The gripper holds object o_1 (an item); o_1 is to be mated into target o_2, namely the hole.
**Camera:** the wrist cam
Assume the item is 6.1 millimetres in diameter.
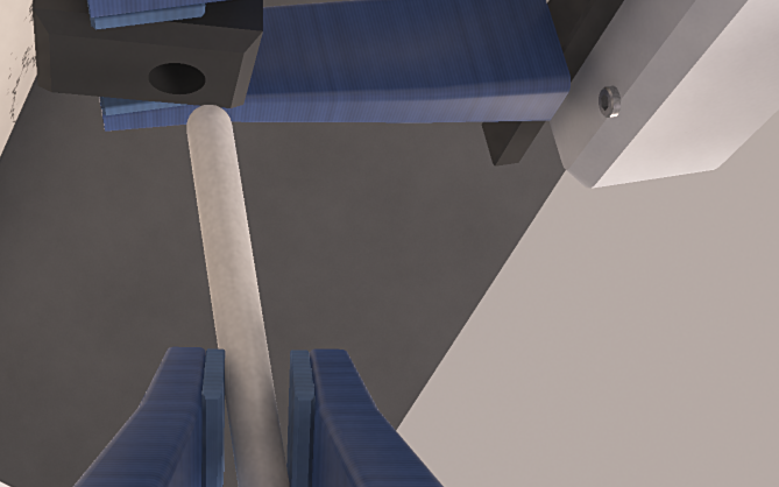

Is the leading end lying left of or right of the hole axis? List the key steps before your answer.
Leading end at (206, 108), hole at (176, 79)
Gap along the axis ≈ 5.9 mm
Pushed straight in, it lands at (207, 70)
Its miss has a component of 30.2 px right
Scale that way ≈ 7.27 px/mm
Offset = 30.2 / 7.27 = 4.2 mm
Final answer: right

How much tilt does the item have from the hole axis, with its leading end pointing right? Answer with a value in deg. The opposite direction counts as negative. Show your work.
Leading end at (206, 108)
50 mm back along its center line: (261, 468)
If it were straight, that would be at (196, 472)
The difference has a component of 65.1 px right
At about 8.31 px/mm, that's 65.1 / 8.31 = 7.8 mm
Its tail end leans asin(7.8 / 50) = 9° that way, so its leading end points left
Final answer: -9
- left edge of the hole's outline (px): (148, 77)
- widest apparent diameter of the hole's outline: 57 px
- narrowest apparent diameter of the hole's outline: 31 px
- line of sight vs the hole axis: 57°
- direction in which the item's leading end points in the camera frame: [-0.15, -0.94, 0.32]
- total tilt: 9°
